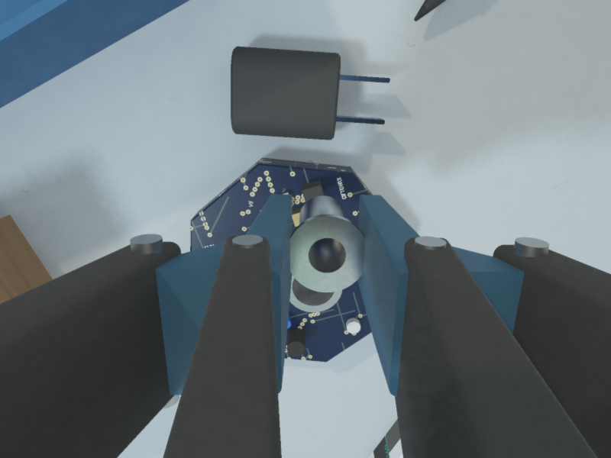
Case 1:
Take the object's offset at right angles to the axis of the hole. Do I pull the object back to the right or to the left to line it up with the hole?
left
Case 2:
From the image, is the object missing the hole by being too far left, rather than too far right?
No
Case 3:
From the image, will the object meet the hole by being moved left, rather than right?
Yes
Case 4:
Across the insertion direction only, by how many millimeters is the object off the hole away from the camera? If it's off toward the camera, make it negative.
-26 mm
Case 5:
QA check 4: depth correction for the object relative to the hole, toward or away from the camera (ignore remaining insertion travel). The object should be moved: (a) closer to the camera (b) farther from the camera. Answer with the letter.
b
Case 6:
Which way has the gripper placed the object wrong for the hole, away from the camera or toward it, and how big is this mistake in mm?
Toward the camera, 26 mm.
